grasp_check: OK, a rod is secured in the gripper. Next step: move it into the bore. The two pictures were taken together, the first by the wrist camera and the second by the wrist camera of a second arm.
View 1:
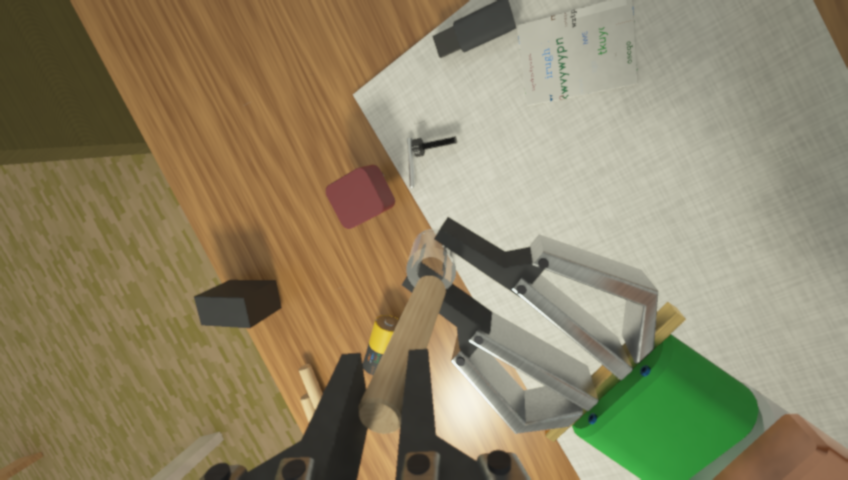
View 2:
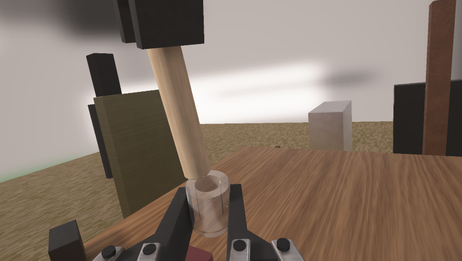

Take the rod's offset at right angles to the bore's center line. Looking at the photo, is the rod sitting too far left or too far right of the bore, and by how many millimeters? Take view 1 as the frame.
Too far right, 1.1 mm
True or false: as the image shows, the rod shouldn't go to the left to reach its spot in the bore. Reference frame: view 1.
False
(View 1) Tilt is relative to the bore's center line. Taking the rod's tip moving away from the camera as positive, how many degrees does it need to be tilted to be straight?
5°
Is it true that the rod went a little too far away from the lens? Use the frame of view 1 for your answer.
Yes
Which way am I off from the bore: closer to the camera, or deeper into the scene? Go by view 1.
Deeper into the scene.
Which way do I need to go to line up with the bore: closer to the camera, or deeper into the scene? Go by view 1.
Closer to the camera.
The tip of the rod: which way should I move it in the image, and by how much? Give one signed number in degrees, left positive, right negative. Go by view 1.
7°
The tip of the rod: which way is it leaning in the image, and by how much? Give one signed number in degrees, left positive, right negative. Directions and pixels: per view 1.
-7°
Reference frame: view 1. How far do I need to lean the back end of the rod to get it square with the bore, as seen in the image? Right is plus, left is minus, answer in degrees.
7°
